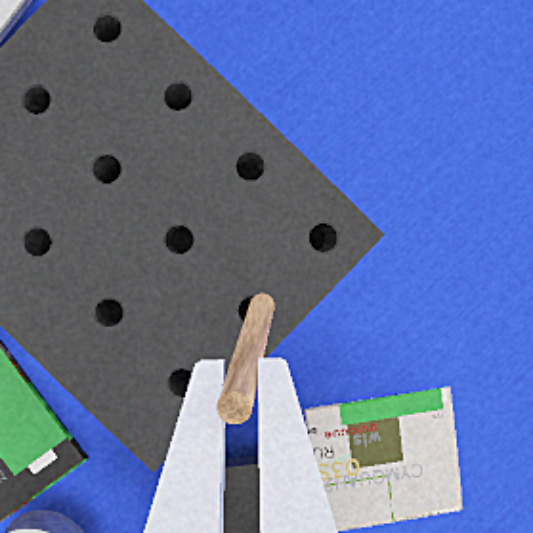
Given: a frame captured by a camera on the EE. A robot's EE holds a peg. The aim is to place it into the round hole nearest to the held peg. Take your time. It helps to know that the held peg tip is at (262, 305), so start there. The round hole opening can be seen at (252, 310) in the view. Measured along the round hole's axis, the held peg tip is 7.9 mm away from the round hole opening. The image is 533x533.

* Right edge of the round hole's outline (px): (266, 310)
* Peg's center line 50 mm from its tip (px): (239, 390)
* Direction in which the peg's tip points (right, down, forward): [0.05, -0.19, 0.98]
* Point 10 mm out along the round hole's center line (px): (254, 314)
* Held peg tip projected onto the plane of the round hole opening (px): (260, 302)

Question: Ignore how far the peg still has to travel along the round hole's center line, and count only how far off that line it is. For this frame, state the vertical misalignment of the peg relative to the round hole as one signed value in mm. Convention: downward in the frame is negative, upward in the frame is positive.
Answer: +2 mm

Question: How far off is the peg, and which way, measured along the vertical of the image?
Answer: 2 mm toward the top

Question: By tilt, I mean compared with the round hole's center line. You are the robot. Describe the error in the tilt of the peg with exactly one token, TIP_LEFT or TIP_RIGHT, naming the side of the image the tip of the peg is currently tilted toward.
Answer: TIP_RIGHT

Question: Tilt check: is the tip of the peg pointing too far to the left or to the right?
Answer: right

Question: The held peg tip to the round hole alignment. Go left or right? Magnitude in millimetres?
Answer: Left, 2 mm

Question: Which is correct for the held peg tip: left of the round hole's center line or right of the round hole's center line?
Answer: Right

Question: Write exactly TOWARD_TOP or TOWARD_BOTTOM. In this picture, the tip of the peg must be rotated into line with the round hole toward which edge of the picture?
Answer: TOWARD_BOTTOM

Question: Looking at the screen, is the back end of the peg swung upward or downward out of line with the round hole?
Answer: downward
